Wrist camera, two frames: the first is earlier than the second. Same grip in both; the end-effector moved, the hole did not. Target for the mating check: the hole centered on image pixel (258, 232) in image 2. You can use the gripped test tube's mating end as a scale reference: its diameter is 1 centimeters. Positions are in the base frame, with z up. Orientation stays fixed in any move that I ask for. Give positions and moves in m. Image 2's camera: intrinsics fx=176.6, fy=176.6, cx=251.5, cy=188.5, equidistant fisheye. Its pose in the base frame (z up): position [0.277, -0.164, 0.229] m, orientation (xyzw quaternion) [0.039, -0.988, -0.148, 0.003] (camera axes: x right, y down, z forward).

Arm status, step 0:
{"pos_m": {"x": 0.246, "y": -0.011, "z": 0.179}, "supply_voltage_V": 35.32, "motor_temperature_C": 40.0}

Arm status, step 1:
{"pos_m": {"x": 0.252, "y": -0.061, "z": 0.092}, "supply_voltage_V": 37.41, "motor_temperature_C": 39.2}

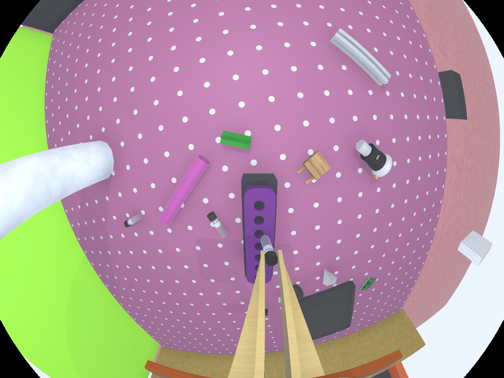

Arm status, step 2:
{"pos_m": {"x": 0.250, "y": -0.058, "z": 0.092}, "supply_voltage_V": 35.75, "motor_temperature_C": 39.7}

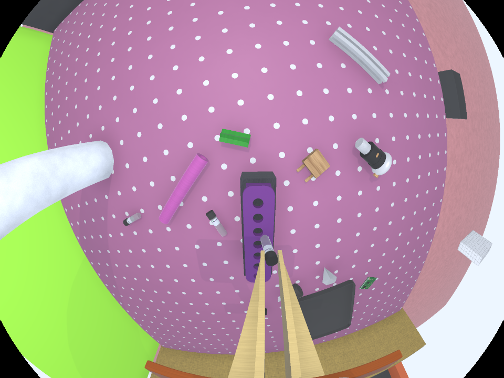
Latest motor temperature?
39.7 C
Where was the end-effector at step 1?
{"x": 0.252, "y": -0.061, "z": 0.092}
